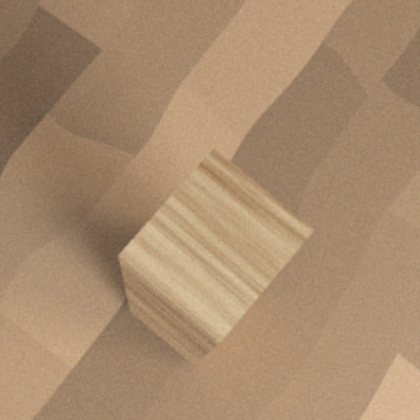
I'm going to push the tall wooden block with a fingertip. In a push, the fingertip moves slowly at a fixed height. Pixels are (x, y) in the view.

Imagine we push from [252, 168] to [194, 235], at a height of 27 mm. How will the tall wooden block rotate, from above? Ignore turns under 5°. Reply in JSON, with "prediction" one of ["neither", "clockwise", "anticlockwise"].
{"prediction": "anticlockwise"}
